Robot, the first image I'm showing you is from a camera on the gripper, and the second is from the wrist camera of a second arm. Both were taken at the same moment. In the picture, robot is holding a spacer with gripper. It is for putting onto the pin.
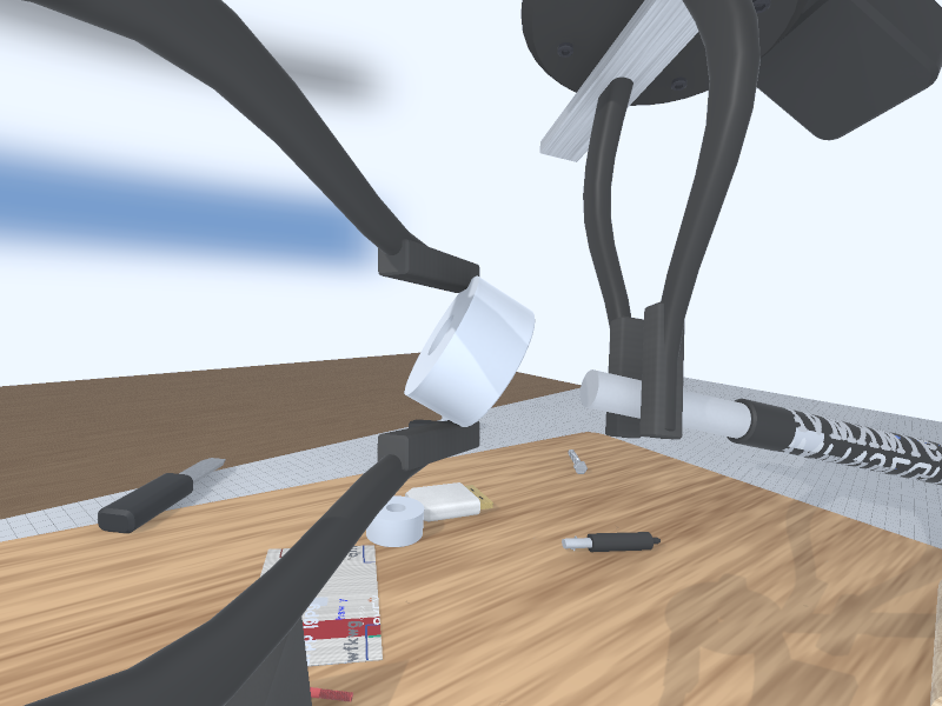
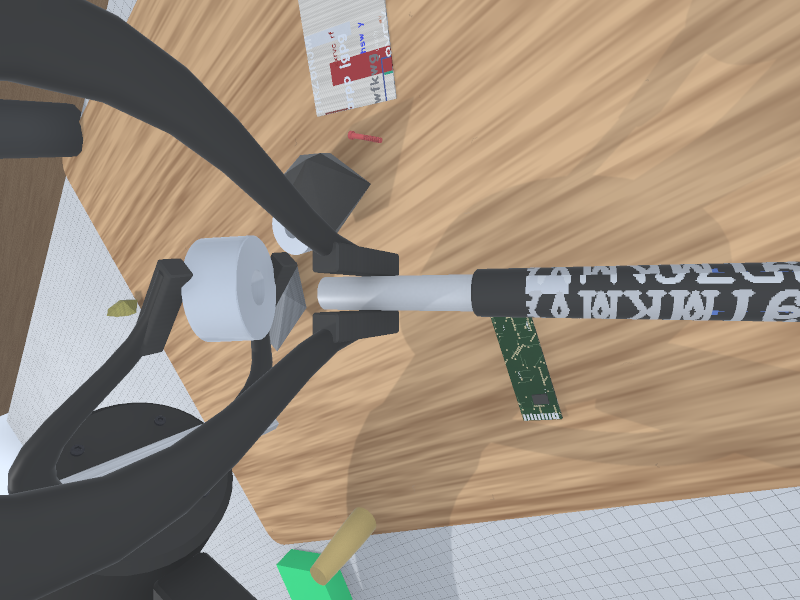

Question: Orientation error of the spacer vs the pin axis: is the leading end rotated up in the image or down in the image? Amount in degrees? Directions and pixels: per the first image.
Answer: down, 18.5°
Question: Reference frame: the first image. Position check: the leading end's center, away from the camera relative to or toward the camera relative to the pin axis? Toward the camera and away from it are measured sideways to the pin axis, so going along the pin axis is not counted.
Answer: away
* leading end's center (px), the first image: (495, 368)
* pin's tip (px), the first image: (589, 388)
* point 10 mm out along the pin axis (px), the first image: (551, 380)
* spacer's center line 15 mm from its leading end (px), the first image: (442, 335)
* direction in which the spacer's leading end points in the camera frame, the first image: [0.83, 0.51, 0.21]
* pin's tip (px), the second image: (326, 293)
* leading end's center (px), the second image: (258, 287)
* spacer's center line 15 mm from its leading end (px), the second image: (211, 290)
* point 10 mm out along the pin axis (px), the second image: (297, 293)
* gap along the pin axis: 23.9 mm
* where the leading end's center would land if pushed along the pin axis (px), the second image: (325, 287)
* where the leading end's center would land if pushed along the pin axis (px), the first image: (585, 387)
